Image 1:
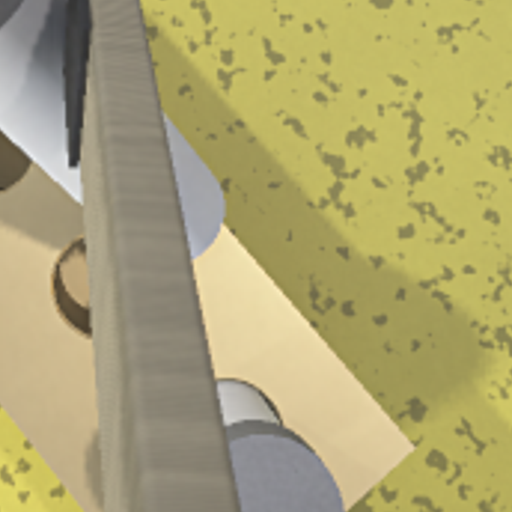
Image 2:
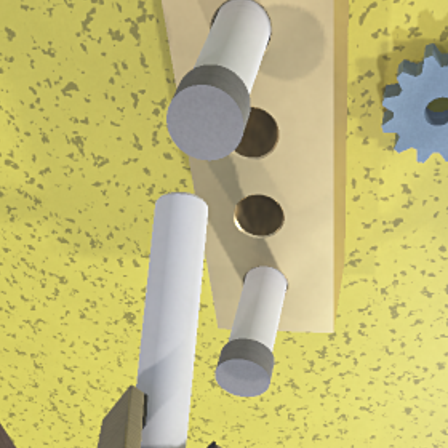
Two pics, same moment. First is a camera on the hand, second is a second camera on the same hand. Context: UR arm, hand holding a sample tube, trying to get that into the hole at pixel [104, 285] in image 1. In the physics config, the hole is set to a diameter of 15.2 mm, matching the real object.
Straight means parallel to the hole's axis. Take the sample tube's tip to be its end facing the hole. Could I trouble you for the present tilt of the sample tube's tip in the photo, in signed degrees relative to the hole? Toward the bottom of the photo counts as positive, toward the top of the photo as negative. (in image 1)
+20°

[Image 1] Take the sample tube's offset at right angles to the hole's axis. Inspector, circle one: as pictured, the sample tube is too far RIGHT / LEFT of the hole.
Right

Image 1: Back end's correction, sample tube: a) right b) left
a

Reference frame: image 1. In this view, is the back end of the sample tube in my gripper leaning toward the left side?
Yes

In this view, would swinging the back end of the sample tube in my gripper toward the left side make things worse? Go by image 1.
Yes

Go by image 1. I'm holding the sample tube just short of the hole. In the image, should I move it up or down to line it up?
down
